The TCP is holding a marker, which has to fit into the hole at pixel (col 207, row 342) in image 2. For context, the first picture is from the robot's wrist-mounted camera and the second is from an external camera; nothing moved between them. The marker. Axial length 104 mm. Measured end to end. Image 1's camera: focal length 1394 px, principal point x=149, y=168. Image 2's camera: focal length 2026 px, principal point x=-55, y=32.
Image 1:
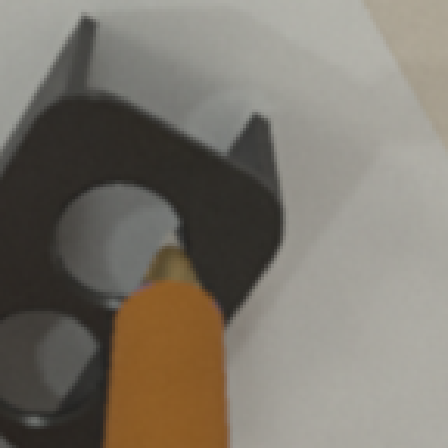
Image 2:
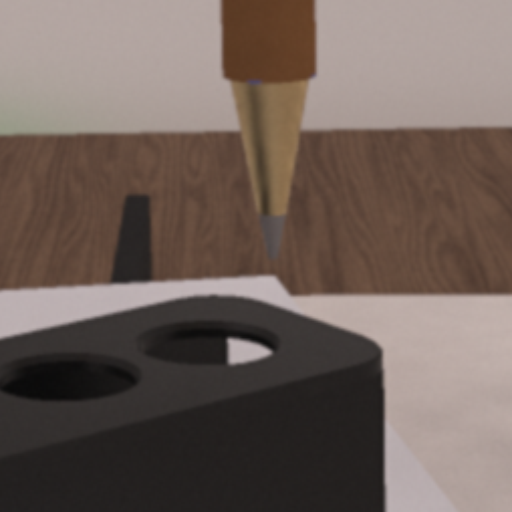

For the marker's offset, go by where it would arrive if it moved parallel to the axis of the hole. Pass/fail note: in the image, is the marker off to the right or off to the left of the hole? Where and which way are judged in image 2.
Off to the right

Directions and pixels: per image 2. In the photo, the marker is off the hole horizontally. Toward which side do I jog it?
The left side

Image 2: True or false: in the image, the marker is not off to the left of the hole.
True

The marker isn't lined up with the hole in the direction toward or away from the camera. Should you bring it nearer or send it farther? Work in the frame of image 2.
Nearer

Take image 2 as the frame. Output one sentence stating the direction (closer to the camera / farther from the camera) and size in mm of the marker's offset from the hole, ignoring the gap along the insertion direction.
The marker is 3.8 mm farther from the camera.

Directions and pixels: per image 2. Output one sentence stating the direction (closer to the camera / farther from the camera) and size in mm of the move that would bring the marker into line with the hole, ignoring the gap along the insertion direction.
Move it 3.8 mm closer to the camera.
